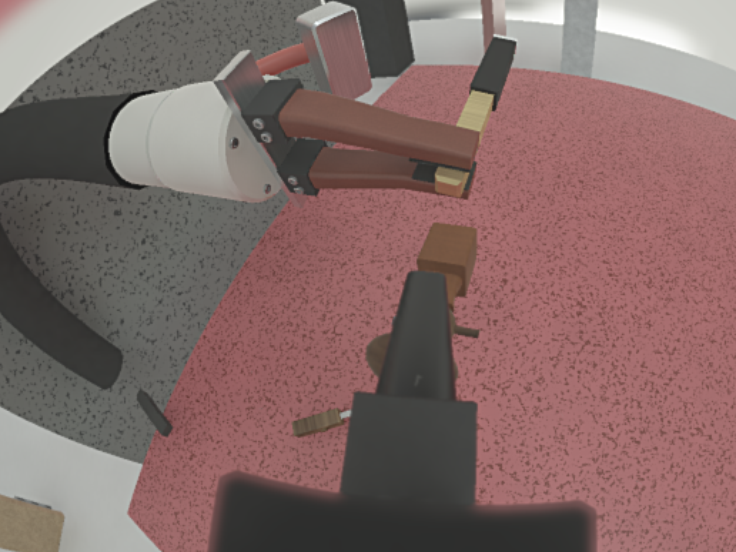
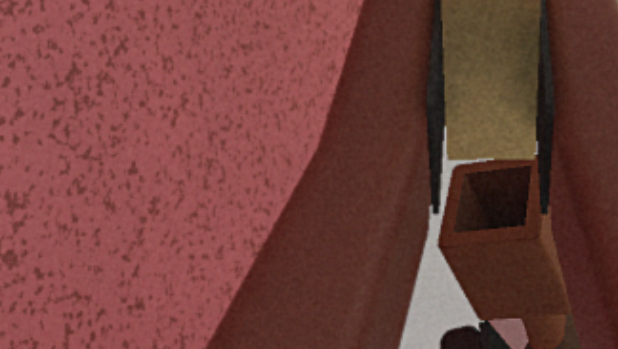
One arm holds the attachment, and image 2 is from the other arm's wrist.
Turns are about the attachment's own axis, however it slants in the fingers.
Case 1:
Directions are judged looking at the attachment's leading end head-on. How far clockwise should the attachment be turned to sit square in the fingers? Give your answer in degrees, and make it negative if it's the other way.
-9
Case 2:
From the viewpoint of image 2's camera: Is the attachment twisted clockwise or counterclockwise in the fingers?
Clockwise
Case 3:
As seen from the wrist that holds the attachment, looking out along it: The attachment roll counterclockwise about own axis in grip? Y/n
Yes
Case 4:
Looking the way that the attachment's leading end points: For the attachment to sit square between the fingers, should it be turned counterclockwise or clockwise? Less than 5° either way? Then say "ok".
Clockwise
